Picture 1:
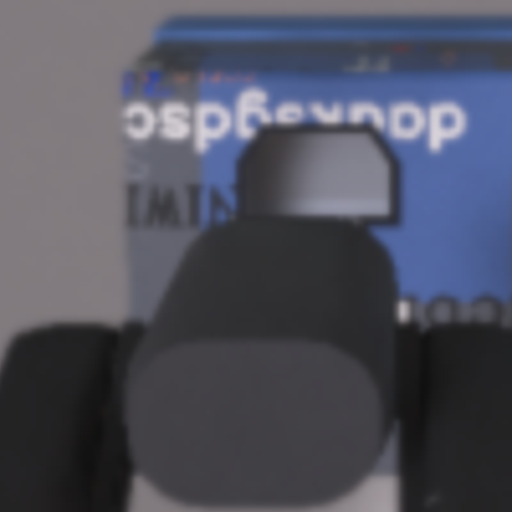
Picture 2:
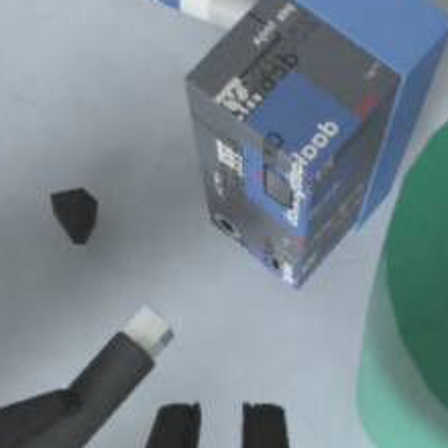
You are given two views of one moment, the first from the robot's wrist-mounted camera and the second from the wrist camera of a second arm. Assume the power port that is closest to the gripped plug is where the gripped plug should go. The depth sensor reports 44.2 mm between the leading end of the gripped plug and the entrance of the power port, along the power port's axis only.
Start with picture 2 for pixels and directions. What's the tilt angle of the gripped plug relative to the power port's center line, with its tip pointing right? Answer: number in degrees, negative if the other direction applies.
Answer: 0
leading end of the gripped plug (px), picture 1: [293, 266]
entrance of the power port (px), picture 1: [318, 174]
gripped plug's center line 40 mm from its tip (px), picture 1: [259, 406]
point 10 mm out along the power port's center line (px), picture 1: [313, 192]
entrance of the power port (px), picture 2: [278, 189]
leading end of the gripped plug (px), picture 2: [161, 321]
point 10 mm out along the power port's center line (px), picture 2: [252, 218]
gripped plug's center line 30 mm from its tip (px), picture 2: [76, 416]
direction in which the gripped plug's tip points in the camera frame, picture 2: [0.64, -0.75, 0.16]
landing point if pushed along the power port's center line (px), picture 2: [279, 189]
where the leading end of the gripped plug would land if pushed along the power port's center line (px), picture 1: [317, 173]
